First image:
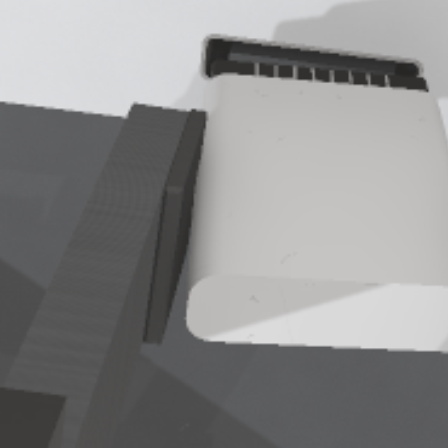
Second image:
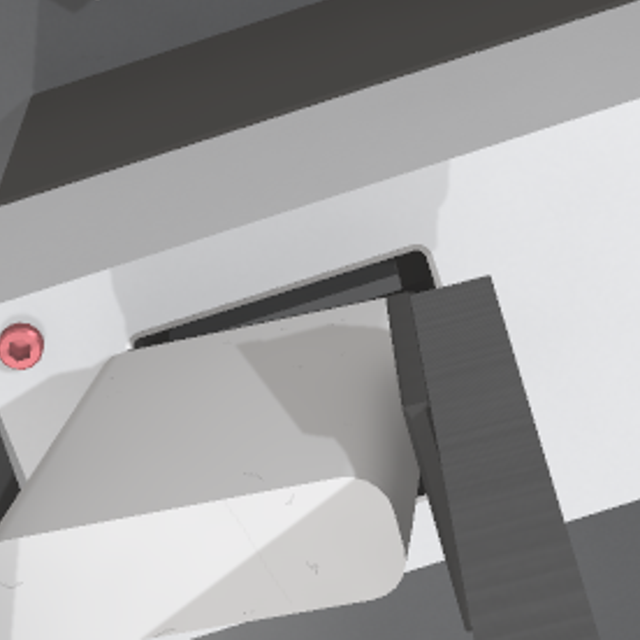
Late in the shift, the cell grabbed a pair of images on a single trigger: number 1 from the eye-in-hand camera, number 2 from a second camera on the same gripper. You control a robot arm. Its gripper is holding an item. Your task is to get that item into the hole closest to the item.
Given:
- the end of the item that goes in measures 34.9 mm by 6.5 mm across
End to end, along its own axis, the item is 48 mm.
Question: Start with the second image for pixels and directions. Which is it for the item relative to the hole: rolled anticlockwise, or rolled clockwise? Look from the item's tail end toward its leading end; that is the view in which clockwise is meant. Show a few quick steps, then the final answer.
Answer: Across its leading end, its midline runs from [128, 377] to [424, 316]
Matched to the hole, that would run from [130, 383] to [422, 310]
So it's rolled about 3° clockwise
Answer: clockwise
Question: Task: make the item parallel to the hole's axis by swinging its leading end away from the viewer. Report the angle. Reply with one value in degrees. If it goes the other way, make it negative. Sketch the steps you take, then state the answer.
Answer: Leading end at [273, 347]
30 mm back along its center line: [224, 470]
If it were straight, that would be at [283, 500]
The difference has a component of 30.8 px toward the viewer
At about 9.46 px/mm, that's 30.8 / 9.46 = 3.3 mm
Its tail end leans asin(3.3 / 30) = 6° that way, so its leading end points away from the viewer
Answer: -6
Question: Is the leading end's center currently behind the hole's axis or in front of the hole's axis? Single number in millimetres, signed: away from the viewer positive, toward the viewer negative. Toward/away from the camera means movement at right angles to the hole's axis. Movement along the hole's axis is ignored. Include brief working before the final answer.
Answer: The second image: leading end at [273, 347], hole at [285, 321]
The first image: leading end at [318, 84], hole at [311, 70]
Let g be the gap along the axis, d the offset away from the second image's camera, and s the offset to the right in the second image
s ≈ -1.6 mm
In the second image it looks 2.8 mm out along the axis: 0.45 g + 0.89 d + 0.01 s = 2.8
In the first image it looks 2.0 mm out along the axis: 0.43 g - 0.89 d - 0.16 s = 2.0
Solving: g = 5.2 mm, d = 0.5 mm
Answer: 0.5
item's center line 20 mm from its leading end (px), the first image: [326, 165]
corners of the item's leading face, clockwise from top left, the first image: [213, 58], [427, 77], [419, 109], [208, 91]
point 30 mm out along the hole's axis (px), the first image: [293, 162]
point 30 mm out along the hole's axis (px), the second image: [297, 464]
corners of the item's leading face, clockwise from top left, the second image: [121, 350], [416, 289], [431, 344], [136, 403]
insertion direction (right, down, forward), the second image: [-0.04, -0.24, 0.97]
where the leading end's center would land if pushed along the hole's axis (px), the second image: [272, 326]
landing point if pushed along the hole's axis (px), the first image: [321, 70]
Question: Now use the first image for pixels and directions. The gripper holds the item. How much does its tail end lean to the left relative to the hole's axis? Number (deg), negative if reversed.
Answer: -9
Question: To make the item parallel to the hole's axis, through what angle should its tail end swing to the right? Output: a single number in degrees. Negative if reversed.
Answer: -9
